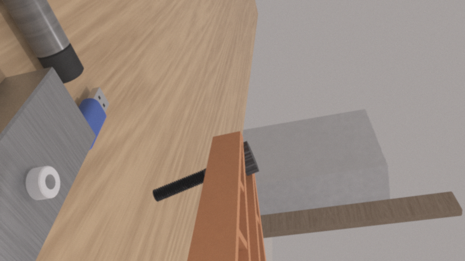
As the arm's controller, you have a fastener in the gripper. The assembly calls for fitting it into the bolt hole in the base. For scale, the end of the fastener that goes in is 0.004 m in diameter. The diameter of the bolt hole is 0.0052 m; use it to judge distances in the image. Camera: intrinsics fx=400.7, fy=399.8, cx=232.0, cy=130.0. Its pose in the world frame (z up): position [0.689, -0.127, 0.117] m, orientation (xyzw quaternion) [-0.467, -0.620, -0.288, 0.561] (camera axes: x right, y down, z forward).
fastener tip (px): x=155, y=195
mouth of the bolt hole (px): x=50, y=181
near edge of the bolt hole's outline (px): x=45, y=182
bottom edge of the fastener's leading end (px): x=157, y=202
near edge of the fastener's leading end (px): x=153, y=196
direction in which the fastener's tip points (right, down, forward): [-0.92, 0.38, 0.08]
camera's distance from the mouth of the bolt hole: 15.0 cm
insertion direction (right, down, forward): [-0.96, 0.17, 0.20]
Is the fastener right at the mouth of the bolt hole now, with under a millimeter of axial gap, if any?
no
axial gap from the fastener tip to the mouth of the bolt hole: 40.0 mm
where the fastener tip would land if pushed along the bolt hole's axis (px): x=39, y=212
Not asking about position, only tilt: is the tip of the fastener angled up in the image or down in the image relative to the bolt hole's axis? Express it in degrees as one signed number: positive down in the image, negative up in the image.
13
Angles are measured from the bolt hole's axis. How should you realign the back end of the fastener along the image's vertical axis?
Tilt it down
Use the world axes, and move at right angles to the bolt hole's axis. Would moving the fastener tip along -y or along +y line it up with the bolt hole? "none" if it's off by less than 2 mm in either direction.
+y
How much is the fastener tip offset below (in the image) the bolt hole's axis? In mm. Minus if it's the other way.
9.4
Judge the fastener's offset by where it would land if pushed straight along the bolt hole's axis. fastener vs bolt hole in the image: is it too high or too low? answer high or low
low
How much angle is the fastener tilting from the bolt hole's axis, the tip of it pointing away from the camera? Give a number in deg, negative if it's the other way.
-6
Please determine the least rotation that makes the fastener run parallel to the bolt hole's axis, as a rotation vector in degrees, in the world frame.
[1, 15, 0]
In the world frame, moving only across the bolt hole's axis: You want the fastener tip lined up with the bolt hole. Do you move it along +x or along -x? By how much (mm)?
11.2 mm -x
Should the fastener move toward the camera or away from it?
away
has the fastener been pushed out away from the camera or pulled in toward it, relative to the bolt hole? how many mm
pulled in toward the camera, 7.1 mm
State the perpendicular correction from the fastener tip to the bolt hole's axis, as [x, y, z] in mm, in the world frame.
[-11.2, 3.4, 0.0]
